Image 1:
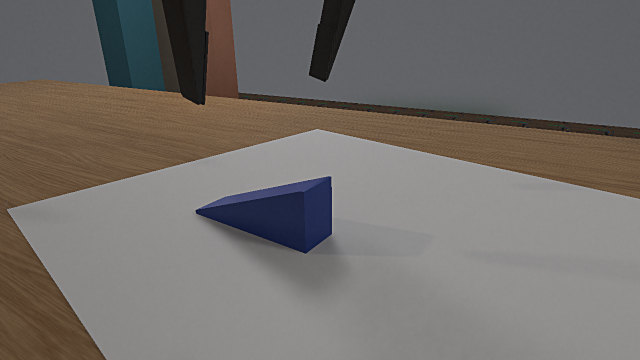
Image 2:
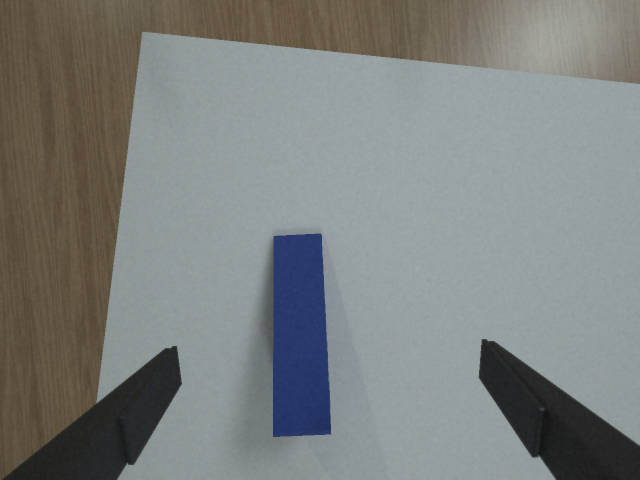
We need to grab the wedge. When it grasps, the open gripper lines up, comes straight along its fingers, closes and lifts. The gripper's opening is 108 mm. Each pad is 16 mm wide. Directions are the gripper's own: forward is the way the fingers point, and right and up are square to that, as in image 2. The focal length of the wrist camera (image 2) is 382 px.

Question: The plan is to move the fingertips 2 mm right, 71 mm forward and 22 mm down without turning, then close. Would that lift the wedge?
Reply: Yes

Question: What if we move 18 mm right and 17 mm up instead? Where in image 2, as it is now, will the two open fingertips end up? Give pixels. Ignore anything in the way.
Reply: (226, 319) and (536, 312)

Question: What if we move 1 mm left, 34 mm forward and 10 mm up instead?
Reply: (202, 301) and (448, 295)

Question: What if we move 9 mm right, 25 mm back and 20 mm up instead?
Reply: (171, 350) and (551, 342)

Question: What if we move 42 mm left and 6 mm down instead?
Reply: (68, 382) and (362, 376)
